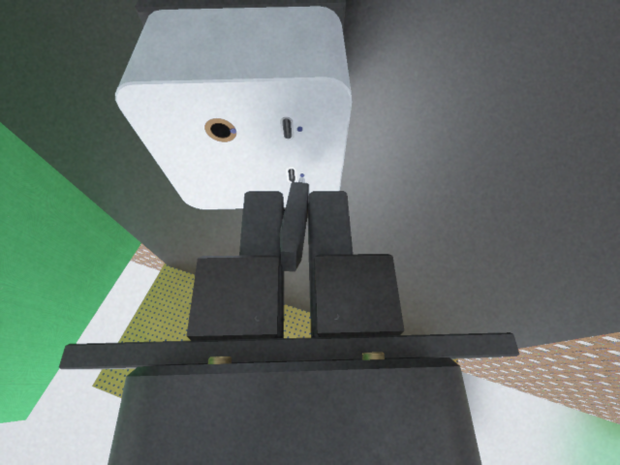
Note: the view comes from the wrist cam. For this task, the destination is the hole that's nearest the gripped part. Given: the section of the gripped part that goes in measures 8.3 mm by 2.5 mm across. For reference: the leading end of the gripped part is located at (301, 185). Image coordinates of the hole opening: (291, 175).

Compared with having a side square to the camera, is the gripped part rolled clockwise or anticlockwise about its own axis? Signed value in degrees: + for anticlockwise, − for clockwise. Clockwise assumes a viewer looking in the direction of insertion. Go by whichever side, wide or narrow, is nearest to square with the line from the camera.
6.7

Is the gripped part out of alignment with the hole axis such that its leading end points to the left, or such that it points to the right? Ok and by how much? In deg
Right, 6.9°

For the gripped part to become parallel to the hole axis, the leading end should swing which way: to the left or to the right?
Left

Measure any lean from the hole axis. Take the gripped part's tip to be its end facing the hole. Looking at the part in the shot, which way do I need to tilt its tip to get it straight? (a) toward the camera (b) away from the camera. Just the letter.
a

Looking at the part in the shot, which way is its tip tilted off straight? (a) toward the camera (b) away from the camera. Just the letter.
b

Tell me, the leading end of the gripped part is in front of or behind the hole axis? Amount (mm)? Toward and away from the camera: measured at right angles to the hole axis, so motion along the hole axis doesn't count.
In front, 0.8 mm

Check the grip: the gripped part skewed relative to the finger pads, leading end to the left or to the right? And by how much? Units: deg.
Right, 7.0°

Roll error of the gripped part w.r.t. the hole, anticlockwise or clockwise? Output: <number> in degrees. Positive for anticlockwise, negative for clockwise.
-2.5

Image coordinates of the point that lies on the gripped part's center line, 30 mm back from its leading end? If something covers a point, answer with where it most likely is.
(292, 240)

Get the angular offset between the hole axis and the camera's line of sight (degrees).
51.0°

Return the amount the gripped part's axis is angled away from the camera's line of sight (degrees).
35.9°

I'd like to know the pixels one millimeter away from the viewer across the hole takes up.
1.6

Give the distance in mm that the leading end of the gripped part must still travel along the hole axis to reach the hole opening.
5.8 mm

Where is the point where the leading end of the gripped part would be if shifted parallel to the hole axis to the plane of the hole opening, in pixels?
(301, 174)

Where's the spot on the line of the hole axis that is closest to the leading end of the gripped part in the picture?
(291, 186)
